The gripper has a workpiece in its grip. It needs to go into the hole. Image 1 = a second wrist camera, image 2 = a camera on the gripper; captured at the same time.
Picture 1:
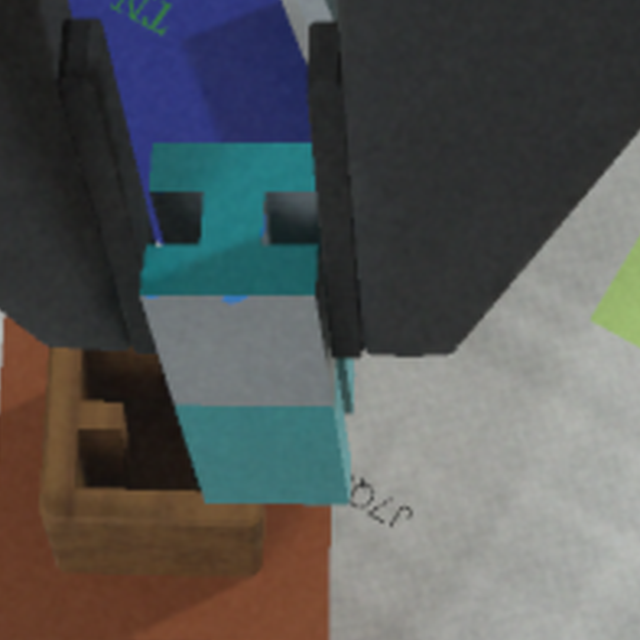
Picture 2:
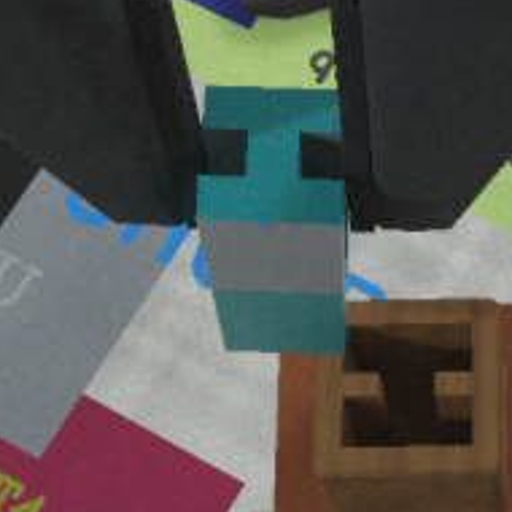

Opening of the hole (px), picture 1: (154, 416)
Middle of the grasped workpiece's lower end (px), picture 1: (280, 437)
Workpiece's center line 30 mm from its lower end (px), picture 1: (236, 237)
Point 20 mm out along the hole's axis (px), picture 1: (142, 320)
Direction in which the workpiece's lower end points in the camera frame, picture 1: [0.07, 0.42, 0.91]
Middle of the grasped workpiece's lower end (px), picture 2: (288, 296)
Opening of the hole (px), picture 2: (407, 384)
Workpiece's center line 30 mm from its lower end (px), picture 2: (274, 166)
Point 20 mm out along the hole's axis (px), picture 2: (389, 297)
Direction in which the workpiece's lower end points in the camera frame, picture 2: [0.01, 0.33, 0.94]
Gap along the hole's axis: 9.7 mm
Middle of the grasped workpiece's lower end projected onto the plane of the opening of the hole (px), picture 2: (301, 337)
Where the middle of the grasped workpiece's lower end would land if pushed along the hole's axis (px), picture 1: (280, 478)
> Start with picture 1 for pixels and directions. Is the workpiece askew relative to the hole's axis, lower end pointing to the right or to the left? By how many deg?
Right, 5°
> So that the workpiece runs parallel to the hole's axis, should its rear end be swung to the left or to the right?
Right
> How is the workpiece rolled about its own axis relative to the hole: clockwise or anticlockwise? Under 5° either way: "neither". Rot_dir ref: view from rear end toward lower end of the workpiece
neither
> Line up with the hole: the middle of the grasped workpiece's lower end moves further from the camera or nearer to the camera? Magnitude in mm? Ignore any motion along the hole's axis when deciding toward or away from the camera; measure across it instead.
Further, 5.4 mm
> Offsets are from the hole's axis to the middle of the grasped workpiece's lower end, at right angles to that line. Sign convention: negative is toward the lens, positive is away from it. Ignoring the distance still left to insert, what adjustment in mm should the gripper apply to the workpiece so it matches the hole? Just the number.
5.4
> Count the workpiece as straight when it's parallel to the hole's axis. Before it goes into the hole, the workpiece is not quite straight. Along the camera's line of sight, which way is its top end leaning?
Away from the camera
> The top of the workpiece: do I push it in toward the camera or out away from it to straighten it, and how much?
In toward the camera, 5 degrees
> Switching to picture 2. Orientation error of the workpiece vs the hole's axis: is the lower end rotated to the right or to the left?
Left
